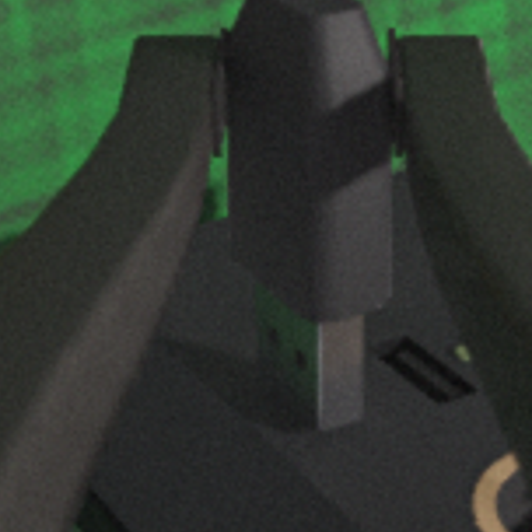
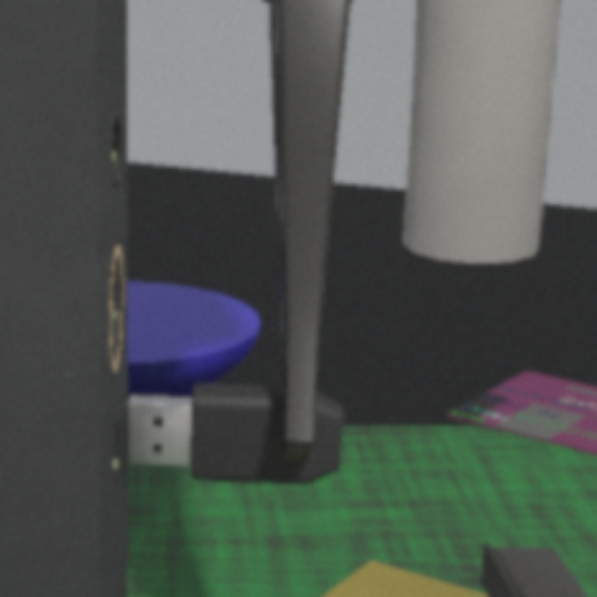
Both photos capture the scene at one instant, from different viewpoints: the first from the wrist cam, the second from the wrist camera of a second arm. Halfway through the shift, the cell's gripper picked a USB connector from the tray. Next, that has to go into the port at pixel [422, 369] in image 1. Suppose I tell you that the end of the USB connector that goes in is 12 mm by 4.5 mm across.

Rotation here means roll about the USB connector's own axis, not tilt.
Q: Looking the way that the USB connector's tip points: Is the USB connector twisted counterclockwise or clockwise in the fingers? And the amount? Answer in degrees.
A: 31 degrees counterclockwise
